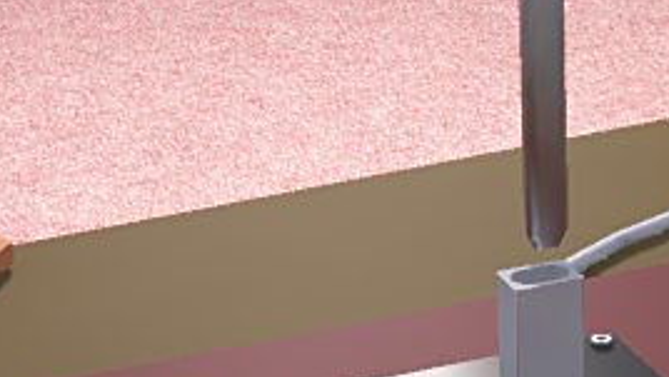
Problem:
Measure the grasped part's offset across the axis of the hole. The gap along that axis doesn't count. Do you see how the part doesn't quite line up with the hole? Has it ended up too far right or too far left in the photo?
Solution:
It's ended up too far right.
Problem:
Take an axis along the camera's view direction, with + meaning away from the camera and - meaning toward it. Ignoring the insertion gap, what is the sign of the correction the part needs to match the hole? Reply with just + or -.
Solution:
-
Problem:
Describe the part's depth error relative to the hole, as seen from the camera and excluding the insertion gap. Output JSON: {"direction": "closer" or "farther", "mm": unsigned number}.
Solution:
{"direction": "farther", "mm": 14}
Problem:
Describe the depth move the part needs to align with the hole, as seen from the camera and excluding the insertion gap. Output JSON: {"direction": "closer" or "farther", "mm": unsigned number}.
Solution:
{"direction": "closer", "mm": 14}
